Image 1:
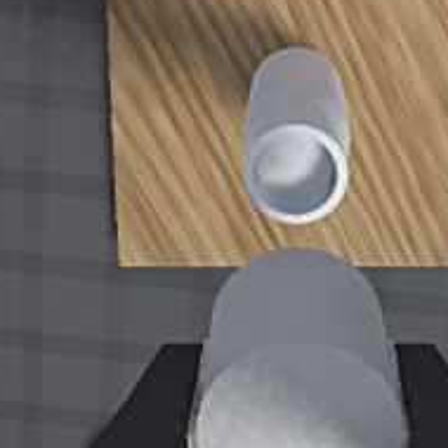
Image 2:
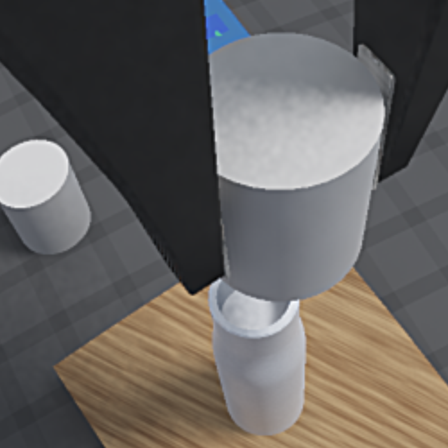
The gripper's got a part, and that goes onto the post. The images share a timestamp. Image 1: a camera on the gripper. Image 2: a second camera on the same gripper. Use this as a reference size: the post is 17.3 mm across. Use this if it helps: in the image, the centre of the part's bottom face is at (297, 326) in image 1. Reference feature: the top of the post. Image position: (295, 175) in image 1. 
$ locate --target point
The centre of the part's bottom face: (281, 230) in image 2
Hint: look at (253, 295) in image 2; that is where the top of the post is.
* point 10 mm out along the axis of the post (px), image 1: (295, 193)
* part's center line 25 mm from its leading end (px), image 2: (280, 125)
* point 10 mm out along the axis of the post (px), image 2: (251, 271)
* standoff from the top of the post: 39 mm
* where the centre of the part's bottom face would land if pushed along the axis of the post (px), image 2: (284, 332)
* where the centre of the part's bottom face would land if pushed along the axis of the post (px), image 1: (297, 230)

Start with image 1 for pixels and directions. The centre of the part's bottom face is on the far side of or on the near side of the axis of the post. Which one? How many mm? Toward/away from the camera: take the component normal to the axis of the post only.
far side, 10 mm

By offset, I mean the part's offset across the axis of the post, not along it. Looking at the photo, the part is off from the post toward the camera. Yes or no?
No

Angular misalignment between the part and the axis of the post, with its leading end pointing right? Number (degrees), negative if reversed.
-1

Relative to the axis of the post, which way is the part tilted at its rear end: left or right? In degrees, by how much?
right, 1°

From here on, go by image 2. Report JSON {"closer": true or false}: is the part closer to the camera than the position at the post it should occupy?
{"closer": true}
